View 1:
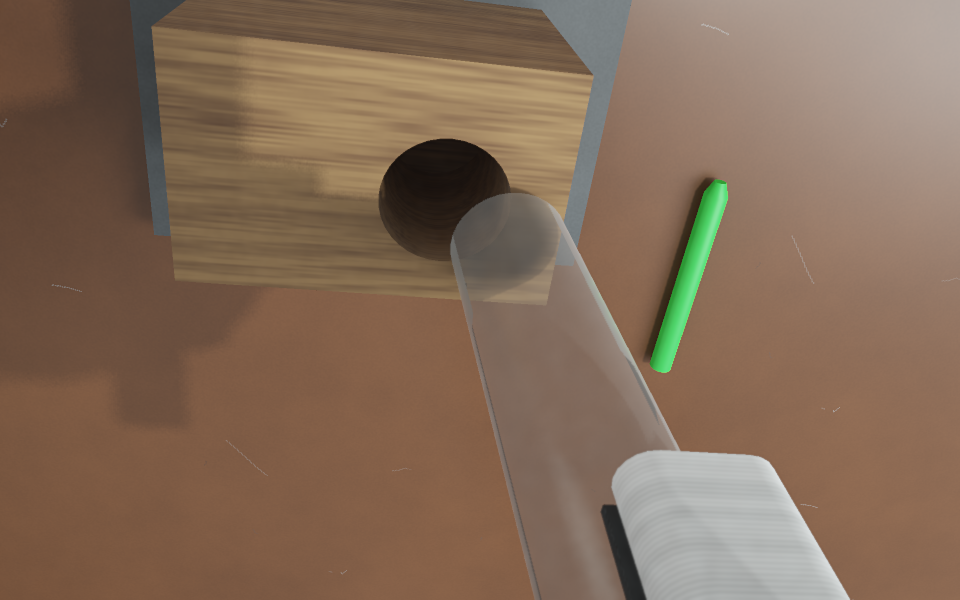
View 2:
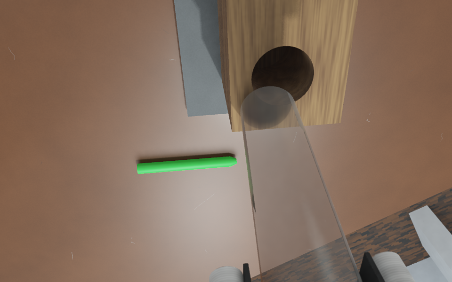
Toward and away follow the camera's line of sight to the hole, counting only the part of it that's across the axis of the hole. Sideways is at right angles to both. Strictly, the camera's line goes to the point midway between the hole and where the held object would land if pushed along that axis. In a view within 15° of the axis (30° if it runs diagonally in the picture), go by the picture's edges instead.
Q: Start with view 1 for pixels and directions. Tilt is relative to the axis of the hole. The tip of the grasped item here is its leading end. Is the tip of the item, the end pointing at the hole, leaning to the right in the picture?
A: No
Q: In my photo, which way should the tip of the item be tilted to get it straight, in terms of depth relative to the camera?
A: Away from the camera
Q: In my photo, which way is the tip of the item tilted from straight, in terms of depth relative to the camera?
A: Toward the camera
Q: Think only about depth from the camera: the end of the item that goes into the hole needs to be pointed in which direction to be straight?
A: Away from the camera
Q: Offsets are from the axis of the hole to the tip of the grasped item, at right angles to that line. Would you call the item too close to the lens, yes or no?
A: No
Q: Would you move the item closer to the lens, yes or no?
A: Yes
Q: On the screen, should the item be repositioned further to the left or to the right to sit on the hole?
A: It should be repositioned further to the left.
